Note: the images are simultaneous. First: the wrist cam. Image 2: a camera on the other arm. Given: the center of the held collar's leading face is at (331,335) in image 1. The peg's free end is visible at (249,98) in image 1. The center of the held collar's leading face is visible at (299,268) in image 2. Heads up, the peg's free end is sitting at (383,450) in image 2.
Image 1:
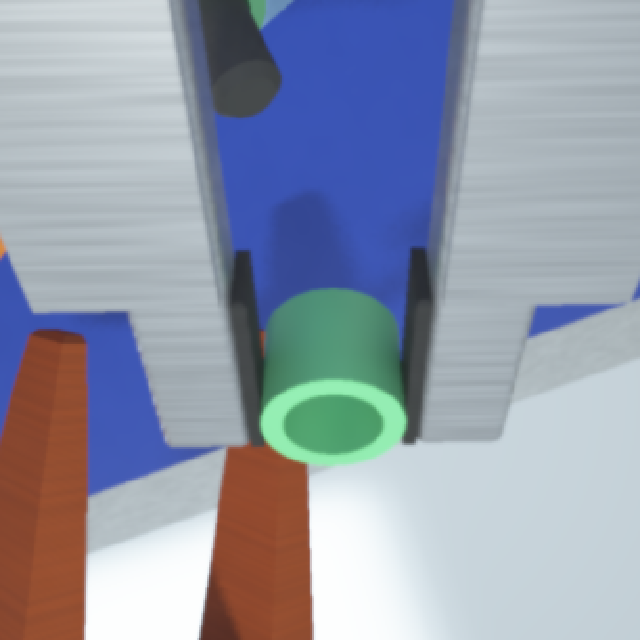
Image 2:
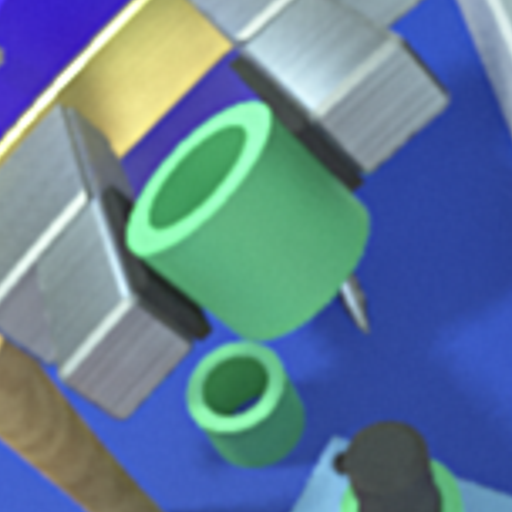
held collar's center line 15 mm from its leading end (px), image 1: (333,406)
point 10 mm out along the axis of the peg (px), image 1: (269,140)
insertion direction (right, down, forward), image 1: [-0.39, -0.87, 0.30]
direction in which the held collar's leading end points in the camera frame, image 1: [-0.01, -0.79, 0.62]
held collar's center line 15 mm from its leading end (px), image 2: (217,195)
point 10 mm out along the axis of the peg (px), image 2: (374,417)
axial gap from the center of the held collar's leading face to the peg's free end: 49.3 mm
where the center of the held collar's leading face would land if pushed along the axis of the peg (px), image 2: (362,467)
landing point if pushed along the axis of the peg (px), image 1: (227,108)
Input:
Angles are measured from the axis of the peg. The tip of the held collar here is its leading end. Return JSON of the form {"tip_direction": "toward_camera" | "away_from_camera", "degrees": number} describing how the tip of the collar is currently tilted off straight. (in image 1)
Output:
{"tip_direction": "away_from_camera", "degrees": 24}
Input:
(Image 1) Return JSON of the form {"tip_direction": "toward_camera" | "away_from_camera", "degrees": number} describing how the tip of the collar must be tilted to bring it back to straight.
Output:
{"tip_direction": "toward_camera", "degrees": 24}
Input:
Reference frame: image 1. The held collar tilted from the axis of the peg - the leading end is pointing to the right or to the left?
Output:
right
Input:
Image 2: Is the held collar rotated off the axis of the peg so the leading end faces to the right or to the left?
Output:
right
